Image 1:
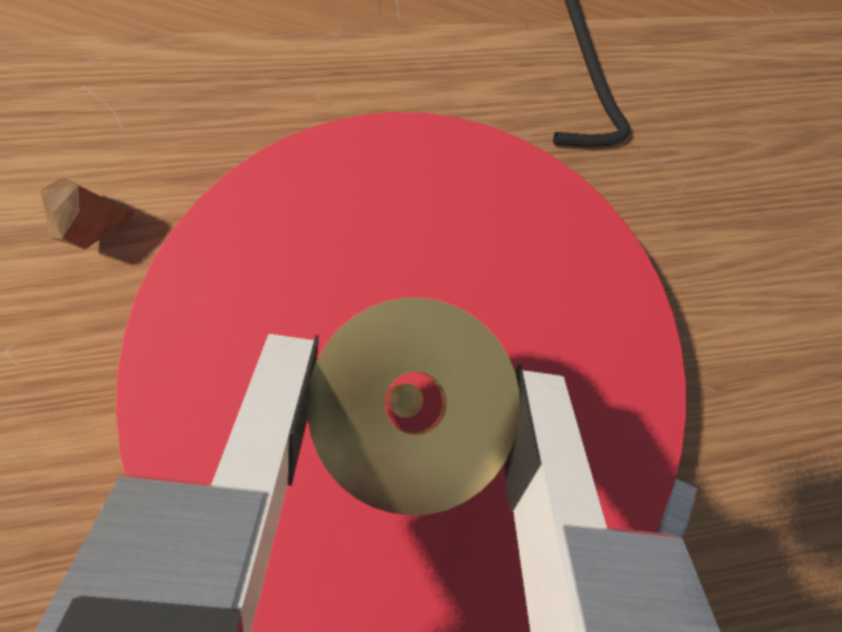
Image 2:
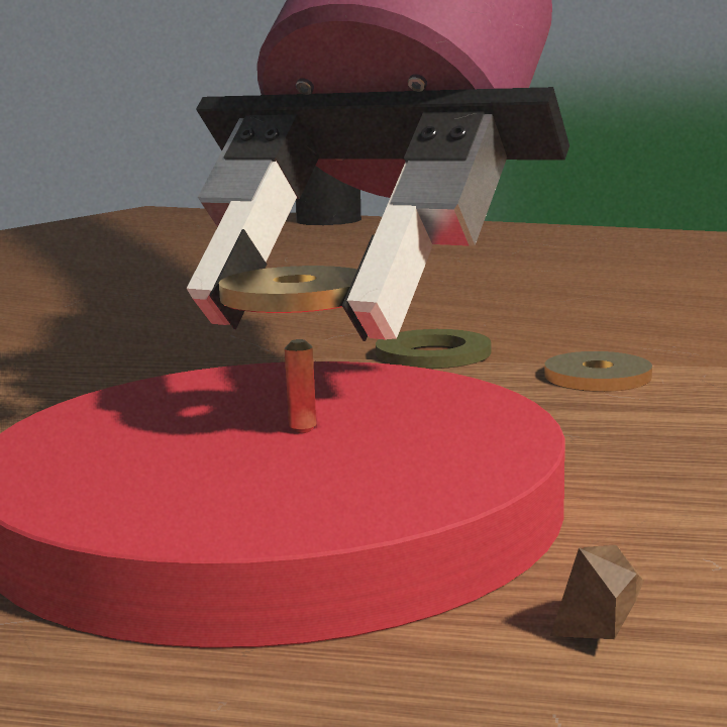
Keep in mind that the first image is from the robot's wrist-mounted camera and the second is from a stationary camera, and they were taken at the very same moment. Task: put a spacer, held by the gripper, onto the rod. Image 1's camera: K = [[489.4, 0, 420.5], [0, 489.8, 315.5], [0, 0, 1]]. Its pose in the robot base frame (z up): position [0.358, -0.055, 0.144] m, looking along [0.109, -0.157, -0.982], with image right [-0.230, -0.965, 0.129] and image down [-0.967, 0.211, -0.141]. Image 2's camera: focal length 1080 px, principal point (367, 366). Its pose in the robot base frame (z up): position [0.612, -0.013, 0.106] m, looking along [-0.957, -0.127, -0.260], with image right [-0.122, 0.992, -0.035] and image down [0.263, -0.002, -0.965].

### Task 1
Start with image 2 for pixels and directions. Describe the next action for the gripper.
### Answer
It's lined up and straight, so push it straight on.
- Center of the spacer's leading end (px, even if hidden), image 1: (413, 402)
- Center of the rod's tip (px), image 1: (407, 400)
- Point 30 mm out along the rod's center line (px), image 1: (427, 406)
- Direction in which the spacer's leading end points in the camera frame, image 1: [-0.13, 0.14, 0.98]
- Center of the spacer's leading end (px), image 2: (295, 297)
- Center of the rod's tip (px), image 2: (298, 341)
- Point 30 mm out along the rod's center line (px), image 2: (291, 221)
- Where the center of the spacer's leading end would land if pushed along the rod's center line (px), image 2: (298, 341)
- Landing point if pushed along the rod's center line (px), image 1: (407, 400)
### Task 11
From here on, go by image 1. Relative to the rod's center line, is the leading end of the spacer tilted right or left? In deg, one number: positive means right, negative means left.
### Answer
0
